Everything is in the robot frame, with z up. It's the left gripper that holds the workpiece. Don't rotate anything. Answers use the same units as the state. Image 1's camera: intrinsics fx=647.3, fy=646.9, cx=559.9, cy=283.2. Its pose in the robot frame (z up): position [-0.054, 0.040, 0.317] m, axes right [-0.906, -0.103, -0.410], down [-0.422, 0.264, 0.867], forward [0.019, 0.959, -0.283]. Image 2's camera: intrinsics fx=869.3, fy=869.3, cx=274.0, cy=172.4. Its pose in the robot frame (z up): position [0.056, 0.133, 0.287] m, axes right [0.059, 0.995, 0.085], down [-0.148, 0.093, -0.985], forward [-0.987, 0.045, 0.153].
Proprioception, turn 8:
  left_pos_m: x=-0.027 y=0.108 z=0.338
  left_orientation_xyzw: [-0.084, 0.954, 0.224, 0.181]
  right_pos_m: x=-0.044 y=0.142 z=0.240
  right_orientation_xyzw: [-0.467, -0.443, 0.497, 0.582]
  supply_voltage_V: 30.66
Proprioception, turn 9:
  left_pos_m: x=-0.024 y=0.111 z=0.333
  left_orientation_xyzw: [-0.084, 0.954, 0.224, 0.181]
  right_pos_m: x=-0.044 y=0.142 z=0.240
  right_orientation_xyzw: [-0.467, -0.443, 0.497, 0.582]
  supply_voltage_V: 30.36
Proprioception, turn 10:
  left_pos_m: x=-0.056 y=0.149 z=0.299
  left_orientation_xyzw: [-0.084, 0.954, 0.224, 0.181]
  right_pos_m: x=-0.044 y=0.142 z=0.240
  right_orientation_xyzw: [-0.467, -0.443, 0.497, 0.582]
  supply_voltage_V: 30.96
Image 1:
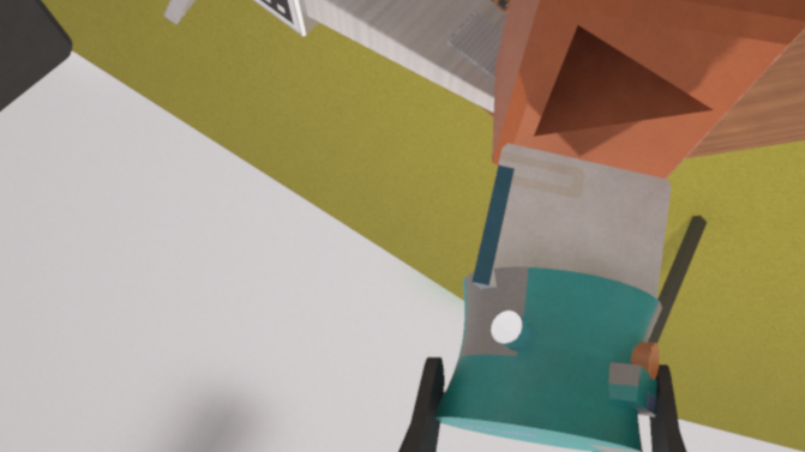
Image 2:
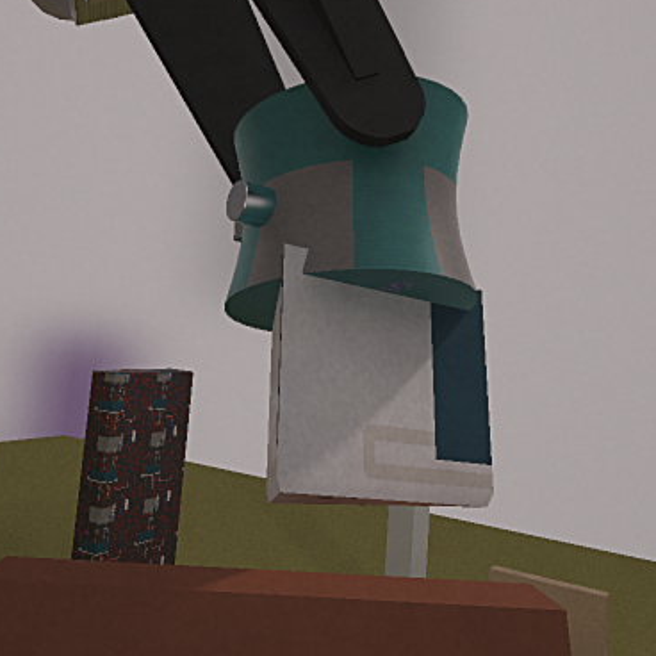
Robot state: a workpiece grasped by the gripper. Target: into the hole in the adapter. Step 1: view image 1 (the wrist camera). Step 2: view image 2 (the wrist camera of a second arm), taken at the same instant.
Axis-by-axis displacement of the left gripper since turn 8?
x=-0.029 y=0.041 z=-0.039

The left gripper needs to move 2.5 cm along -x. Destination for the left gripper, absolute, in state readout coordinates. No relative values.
x=-0.081 y=0.149 z=0.299
